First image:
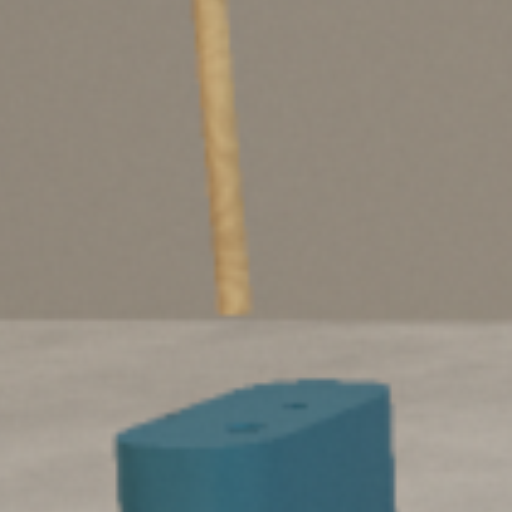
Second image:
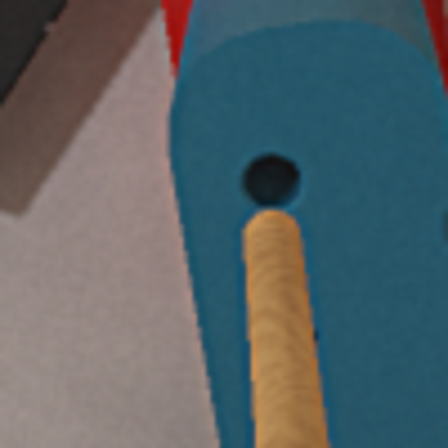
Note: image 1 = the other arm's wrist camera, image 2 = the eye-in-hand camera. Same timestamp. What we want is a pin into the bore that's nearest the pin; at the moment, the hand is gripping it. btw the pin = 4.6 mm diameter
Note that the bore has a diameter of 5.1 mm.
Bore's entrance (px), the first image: [244, 427]
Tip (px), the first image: [235, 313]
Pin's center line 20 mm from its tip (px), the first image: [223, 169]
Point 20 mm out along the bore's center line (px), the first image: [237, 284]
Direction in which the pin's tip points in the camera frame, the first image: [0.08, 1.00, 0.05]
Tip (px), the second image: [272, 236]
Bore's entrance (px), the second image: [273, 184]
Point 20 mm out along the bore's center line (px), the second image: [270, 260]
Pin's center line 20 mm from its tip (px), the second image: [280, 325]
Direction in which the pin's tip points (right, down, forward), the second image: [-0.05, -0.13, 0.99]
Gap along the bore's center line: 16.0 mm
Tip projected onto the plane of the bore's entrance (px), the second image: [273, 177]
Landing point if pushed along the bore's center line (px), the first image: [241, 428]
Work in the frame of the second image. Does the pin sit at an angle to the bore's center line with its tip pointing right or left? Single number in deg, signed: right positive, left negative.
-2
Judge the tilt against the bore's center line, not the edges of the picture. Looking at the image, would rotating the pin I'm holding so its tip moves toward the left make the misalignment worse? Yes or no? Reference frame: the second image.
Yes
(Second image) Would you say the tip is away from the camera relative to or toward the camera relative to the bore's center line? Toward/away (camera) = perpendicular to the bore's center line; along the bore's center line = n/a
Toward
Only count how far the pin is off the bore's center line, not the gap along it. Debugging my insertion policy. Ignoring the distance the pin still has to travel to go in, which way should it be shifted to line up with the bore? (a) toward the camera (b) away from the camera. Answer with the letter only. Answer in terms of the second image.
b
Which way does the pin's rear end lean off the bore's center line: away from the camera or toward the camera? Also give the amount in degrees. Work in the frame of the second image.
0°
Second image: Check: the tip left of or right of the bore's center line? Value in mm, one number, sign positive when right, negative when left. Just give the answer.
0.0
